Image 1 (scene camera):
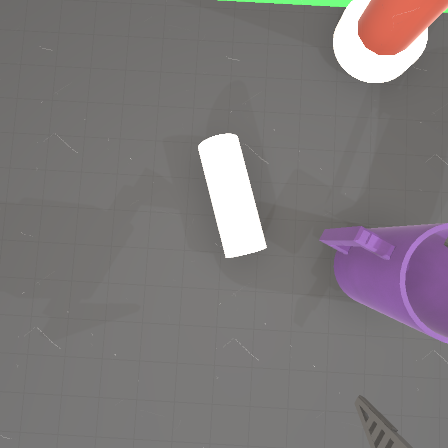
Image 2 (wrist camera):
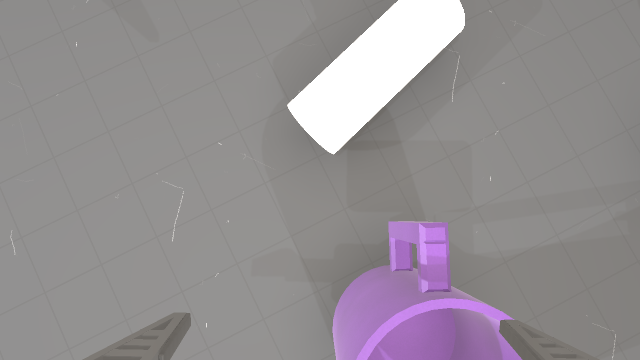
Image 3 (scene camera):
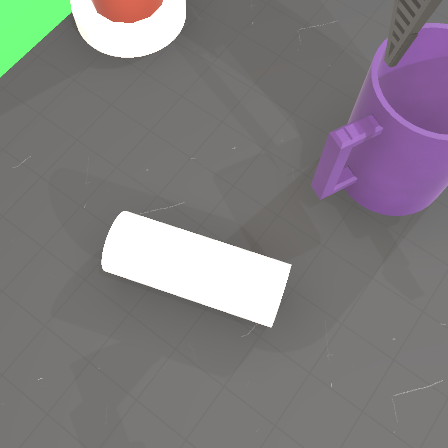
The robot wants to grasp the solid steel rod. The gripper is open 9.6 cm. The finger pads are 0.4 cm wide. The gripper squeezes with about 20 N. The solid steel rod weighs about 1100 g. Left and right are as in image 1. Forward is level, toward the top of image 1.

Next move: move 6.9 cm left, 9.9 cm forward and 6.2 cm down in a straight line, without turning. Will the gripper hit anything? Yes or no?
No
